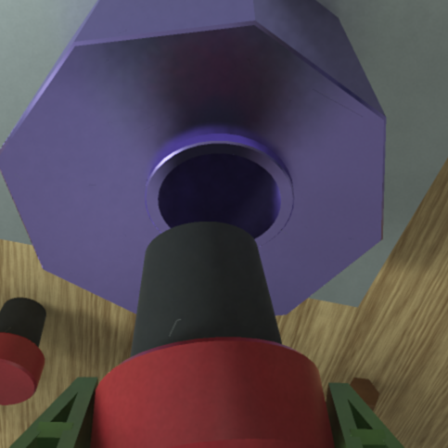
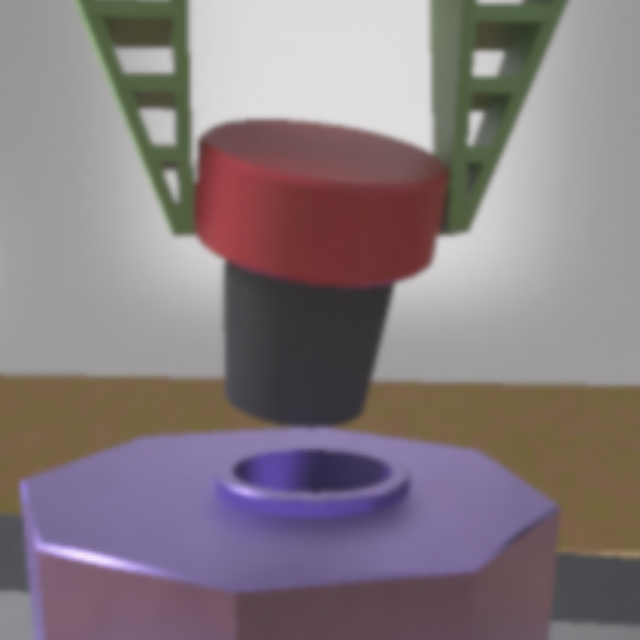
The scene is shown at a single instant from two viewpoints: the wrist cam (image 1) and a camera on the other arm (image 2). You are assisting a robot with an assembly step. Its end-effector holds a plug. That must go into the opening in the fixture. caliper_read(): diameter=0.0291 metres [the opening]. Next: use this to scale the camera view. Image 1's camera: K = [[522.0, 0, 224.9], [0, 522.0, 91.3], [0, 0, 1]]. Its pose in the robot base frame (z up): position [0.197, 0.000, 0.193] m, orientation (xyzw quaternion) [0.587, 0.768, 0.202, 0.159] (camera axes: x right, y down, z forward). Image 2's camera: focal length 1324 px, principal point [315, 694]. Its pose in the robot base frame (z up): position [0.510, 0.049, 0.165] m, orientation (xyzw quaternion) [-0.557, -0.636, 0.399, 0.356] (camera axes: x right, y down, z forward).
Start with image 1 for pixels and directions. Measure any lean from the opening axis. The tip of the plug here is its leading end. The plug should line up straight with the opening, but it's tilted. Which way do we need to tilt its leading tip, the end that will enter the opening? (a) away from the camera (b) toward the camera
a
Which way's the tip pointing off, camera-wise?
Toward the camera.
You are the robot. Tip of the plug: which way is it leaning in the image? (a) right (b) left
b
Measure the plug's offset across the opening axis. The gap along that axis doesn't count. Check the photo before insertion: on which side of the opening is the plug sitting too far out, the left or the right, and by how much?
The left, 3.5 mm
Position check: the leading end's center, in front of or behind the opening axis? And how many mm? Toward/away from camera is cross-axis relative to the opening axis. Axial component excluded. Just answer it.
Behind, 2.9 mm
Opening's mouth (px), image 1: [219, 203]
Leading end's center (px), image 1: [201, 255]
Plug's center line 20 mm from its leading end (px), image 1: [207, 350]
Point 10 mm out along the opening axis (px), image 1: [218, 234]
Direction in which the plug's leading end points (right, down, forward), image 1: [-0.08, -0.65, 0.76]
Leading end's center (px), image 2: [294, 398]
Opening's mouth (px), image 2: [312, 470]
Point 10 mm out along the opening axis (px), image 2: [312, 414]
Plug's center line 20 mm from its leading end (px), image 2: [308, 284]
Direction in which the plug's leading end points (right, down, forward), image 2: [-0.12, 0.81, 0.57]
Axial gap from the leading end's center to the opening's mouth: 13.6 mm
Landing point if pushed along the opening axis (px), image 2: [294, 475]
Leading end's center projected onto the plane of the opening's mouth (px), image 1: [204, 211]
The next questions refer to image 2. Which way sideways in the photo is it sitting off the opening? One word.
left
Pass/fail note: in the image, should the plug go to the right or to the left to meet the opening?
To the right
